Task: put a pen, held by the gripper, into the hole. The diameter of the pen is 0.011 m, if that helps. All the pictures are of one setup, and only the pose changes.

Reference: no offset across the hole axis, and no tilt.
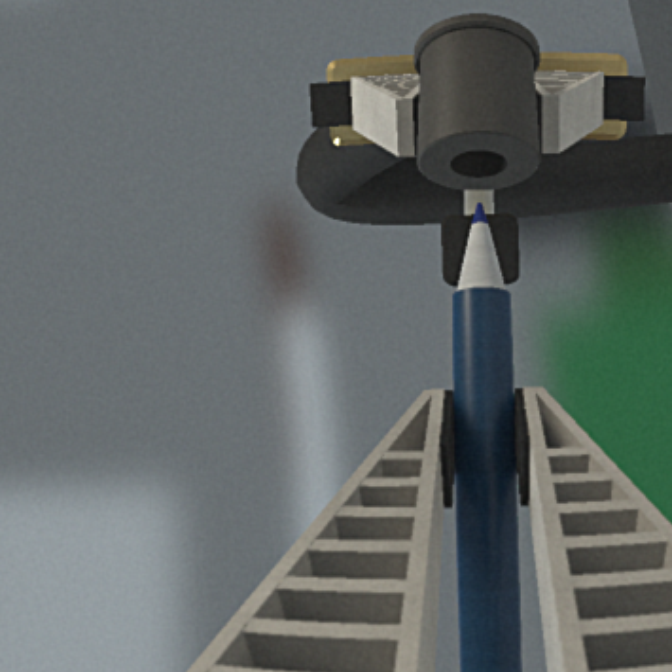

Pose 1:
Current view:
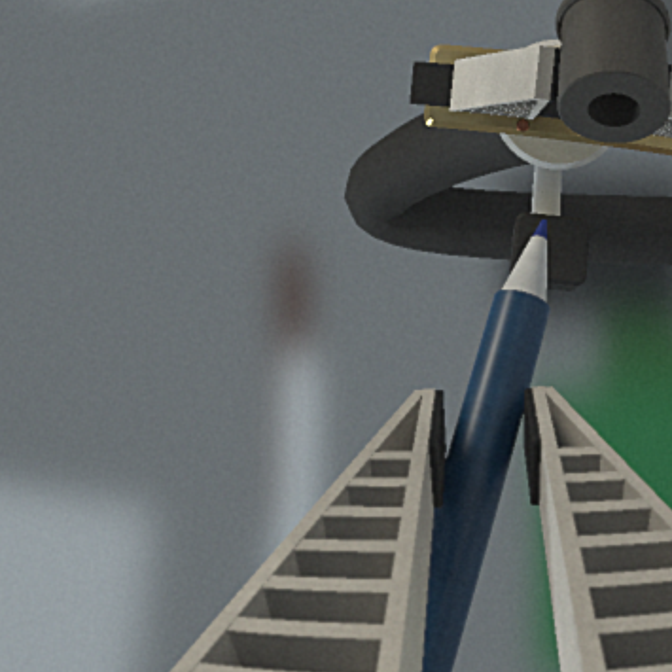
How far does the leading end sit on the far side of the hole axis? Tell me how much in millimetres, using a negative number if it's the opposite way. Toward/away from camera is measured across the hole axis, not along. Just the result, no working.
4
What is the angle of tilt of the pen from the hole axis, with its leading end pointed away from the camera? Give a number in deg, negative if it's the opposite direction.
2
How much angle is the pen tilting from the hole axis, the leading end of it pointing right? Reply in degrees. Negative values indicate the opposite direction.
9
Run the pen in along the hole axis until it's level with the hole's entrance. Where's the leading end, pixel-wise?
(551, 118)
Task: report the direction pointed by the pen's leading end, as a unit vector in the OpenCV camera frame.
[0.26, -0.90, 0.35]

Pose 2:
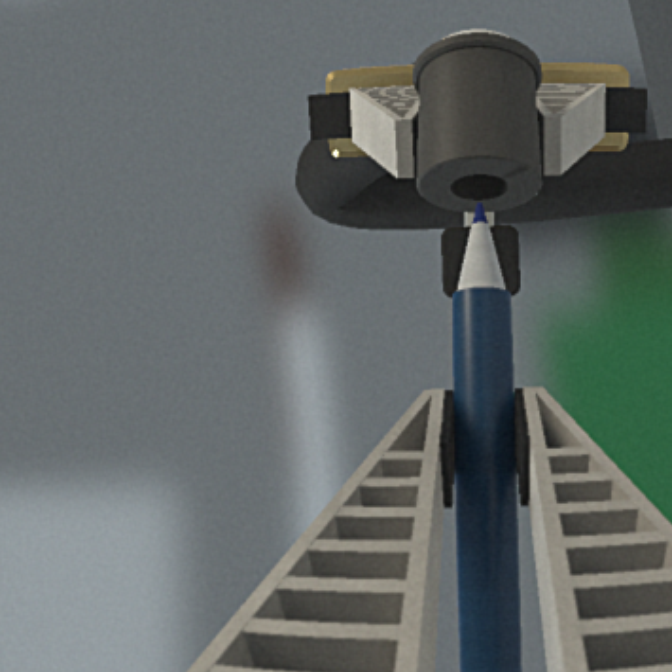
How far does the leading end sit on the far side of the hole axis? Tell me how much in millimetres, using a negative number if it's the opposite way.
0
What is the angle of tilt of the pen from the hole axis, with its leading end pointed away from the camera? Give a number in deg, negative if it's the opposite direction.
0
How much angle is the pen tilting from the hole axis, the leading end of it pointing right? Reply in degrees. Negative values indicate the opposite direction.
0
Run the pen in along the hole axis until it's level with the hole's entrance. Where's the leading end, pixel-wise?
(479, 188)
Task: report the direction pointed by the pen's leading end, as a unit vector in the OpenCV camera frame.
[-0.03, -0.97, 0.25]

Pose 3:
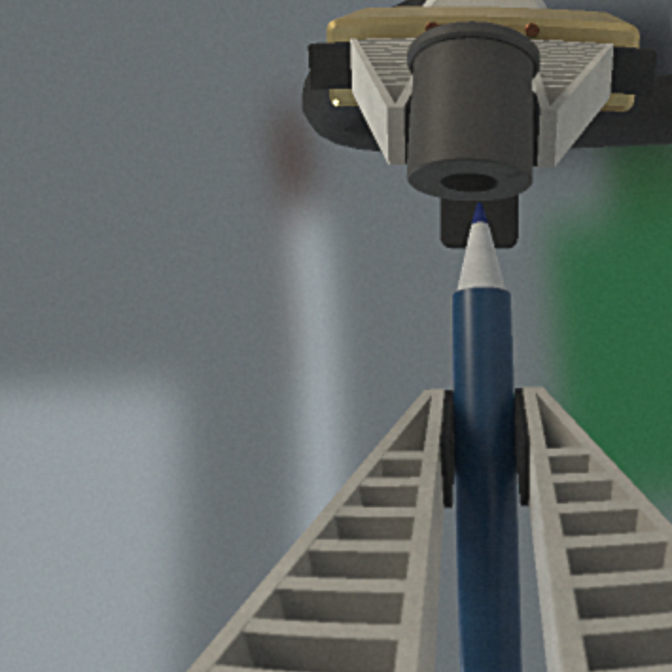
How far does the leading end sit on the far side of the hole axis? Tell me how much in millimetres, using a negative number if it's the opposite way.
1
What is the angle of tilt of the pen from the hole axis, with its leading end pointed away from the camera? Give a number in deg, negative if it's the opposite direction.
8
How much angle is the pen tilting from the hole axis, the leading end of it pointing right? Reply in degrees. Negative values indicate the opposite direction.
-2
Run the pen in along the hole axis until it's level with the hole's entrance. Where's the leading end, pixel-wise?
(480, 185)
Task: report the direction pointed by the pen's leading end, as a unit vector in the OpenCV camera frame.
[-0.03, -0.97, 0.25]

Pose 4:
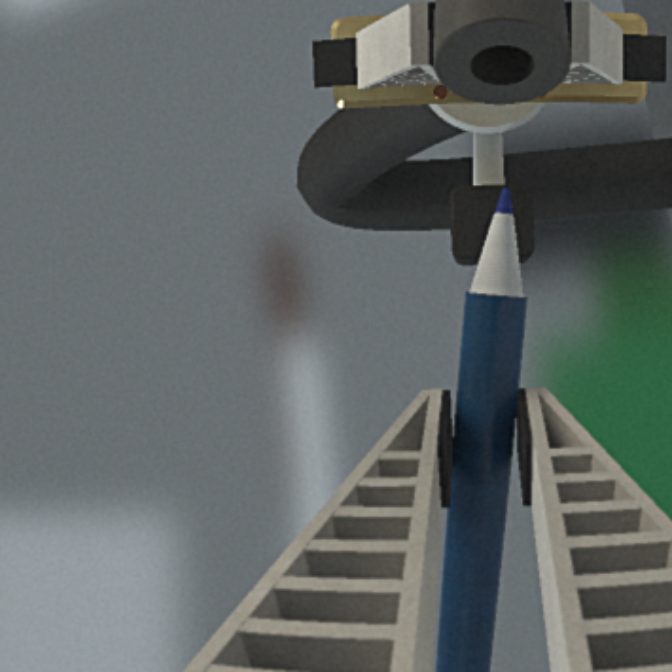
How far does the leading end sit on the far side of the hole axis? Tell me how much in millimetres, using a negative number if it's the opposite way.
9
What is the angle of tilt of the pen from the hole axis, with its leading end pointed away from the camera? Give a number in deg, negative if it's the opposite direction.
-20
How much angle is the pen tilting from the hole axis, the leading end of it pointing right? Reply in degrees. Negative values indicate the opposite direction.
7
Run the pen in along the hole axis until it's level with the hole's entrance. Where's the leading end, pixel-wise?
(502, 97)
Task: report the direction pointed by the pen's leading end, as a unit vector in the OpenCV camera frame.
[0.09, -0.99, -0.06]

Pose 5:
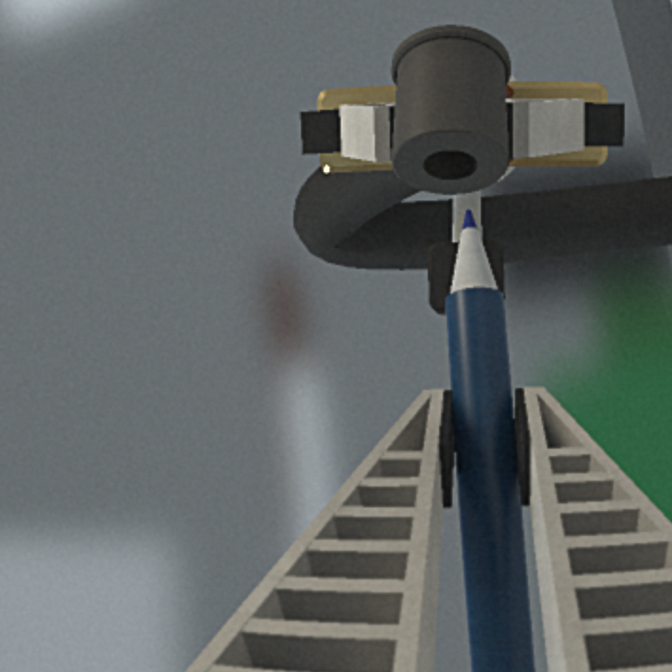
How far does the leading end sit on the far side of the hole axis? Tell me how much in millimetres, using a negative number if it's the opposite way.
-1
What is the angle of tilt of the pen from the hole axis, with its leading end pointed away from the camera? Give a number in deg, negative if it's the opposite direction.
-1
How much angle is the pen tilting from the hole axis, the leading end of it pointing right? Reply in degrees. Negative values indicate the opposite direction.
-3
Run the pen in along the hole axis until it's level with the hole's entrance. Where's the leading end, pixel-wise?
(467, 161)
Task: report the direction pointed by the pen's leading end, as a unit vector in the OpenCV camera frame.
[-0.08, -0.94, 0.32]

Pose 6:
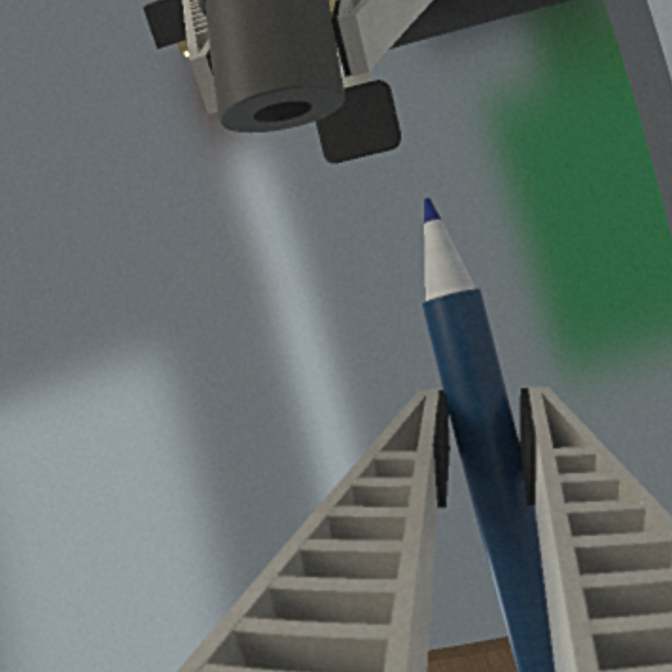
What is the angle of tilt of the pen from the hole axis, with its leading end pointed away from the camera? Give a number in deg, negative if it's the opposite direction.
7
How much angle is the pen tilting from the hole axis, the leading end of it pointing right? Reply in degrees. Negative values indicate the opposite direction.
-1
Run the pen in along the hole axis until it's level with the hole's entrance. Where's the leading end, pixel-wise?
(404, 83)
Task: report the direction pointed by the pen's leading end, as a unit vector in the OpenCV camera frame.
[-0.24, -0.97, 0.06]

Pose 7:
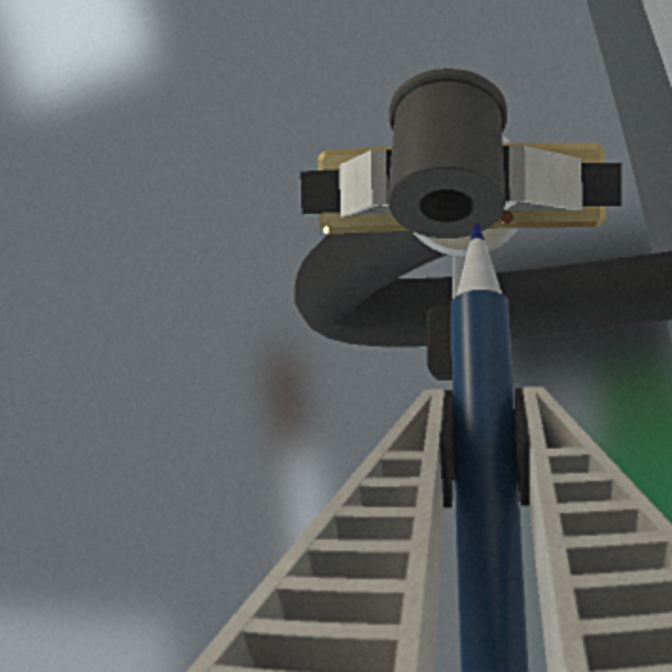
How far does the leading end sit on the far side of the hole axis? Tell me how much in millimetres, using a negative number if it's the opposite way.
1
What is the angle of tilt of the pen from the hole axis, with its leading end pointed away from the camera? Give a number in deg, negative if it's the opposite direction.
0
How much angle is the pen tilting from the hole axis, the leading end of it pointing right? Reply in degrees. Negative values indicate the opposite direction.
-1
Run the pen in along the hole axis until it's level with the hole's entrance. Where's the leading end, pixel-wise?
(476, 209)
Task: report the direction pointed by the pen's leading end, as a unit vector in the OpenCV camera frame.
[-0.04, -0.89, 0.45]
